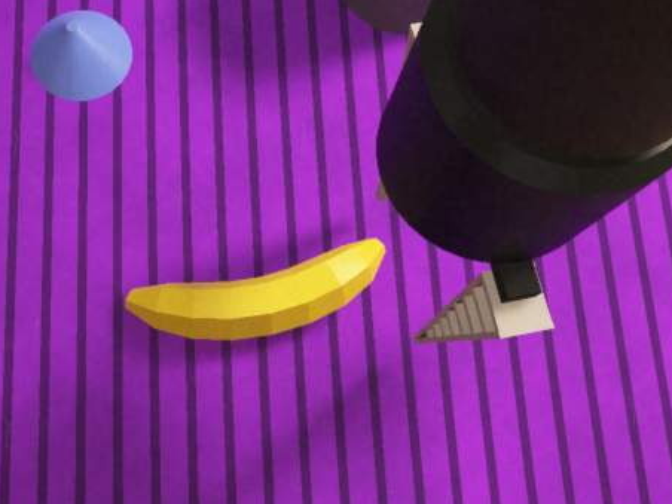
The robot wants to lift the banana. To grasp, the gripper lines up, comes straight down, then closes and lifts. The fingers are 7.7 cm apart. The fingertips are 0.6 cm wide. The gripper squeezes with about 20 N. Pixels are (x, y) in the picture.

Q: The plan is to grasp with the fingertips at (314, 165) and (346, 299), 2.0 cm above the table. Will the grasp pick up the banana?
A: No
